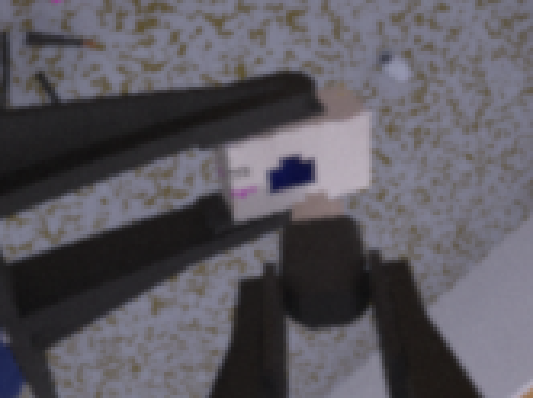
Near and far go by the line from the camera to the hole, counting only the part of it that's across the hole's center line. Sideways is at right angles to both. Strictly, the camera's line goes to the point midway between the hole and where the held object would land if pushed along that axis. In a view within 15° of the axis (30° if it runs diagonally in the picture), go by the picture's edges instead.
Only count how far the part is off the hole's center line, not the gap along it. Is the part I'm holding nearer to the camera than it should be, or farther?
It's farther than it should be.
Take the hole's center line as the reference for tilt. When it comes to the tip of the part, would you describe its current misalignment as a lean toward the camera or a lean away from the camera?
Away
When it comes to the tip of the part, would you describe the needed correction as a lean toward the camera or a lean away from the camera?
Toward
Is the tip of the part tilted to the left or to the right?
The tip is tilted to the right.
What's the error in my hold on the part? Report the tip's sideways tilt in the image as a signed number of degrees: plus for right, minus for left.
12.4°
